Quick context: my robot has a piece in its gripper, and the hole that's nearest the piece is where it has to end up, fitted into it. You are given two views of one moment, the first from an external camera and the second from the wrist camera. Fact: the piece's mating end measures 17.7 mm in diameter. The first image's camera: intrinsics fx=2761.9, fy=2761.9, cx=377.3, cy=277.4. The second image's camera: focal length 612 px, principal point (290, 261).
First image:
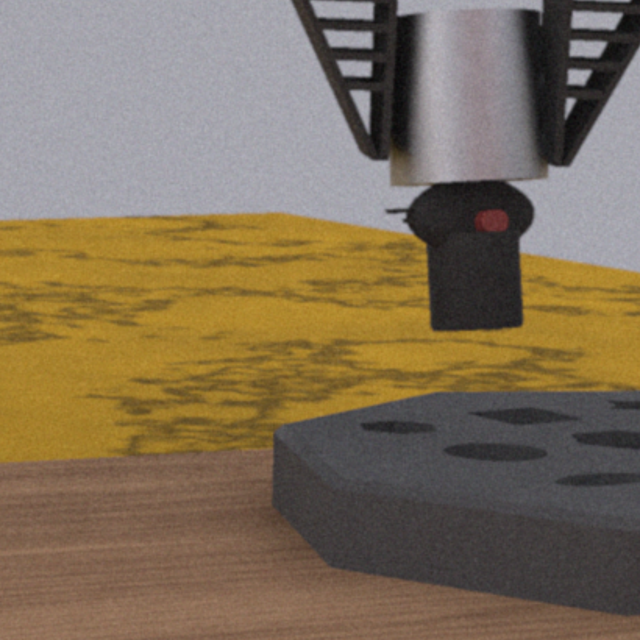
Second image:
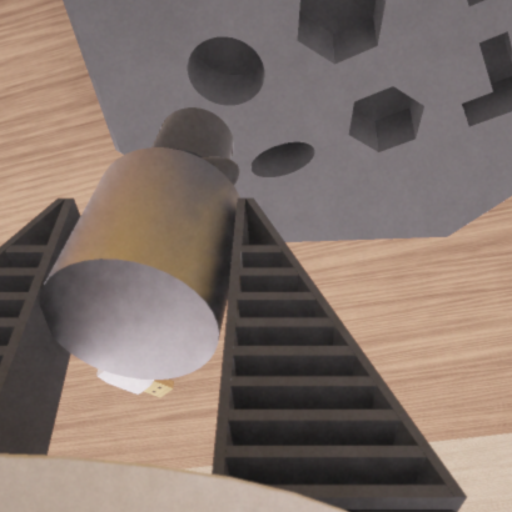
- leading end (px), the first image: (477, 329)
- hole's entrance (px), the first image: (495, 451)
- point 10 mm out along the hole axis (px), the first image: (497, 400)
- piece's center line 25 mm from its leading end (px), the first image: (470, 197)
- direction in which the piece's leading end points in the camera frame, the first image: [0.05, 1.00, 0.01]
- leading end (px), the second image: (197, 139)
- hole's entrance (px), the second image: (226, 72)
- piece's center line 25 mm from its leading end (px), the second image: (174, 202)
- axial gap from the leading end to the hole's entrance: 24 mm
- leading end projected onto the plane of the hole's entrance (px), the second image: (208, 83)
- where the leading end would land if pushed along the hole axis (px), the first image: (473, 454)
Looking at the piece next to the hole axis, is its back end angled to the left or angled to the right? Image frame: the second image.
left
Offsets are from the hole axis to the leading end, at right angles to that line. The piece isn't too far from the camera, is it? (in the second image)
Yes, it is.
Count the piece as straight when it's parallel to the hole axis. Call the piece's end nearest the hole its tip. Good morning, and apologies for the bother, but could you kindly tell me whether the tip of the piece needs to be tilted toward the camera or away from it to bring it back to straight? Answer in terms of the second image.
Toward
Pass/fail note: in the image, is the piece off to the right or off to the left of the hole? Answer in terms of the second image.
Off to the left
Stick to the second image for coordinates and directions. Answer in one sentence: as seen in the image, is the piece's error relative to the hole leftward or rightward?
Its error is leftward.
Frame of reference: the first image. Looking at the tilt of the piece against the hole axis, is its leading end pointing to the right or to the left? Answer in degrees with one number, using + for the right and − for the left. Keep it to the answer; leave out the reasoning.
5
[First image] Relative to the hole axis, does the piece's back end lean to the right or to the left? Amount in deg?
5° left
